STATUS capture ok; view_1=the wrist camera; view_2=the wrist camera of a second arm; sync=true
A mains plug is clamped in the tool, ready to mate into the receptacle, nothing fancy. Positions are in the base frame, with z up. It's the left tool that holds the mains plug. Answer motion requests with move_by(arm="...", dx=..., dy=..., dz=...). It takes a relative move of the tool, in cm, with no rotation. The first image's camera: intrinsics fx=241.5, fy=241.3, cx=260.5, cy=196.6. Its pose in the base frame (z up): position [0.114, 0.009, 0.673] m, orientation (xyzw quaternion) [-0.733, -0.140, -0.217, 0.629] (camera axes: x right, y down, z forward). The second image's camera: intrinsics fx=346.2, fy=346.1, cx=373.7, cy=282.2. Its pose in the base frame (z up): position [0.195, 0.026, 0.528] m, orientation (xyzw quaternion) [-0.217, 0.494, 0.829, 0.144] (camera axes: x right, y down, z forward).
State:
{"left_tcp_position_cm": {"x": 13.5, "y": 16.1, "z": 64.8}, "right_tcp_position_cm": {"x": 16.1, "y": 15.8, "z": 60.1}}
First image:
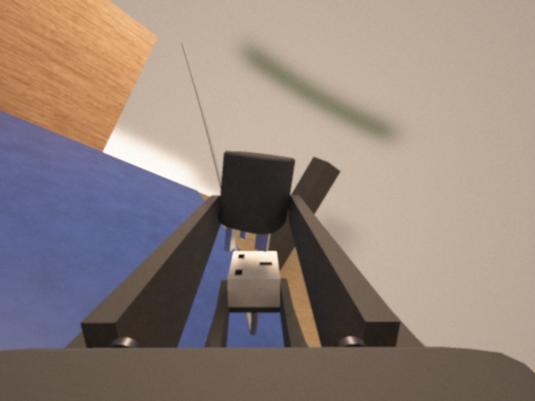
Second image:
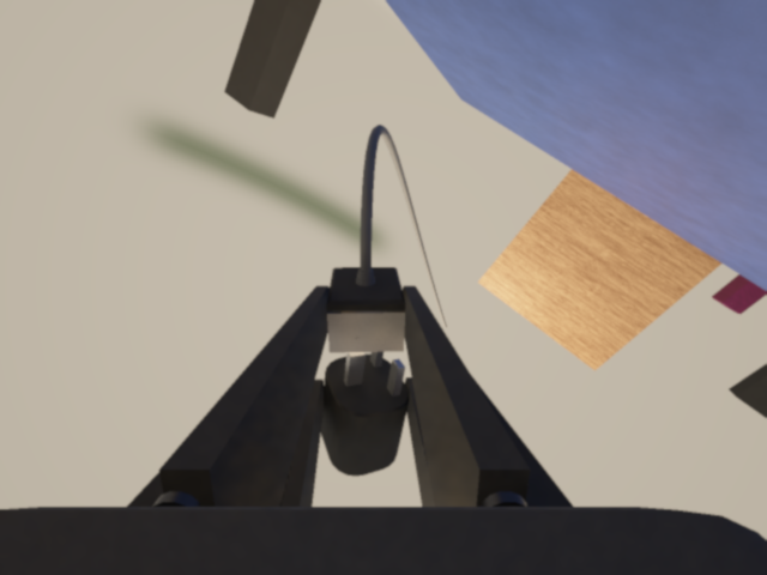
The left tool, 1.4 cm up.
move_by(arm="left", dx=0.0, dy=0.0, dz=1.4)
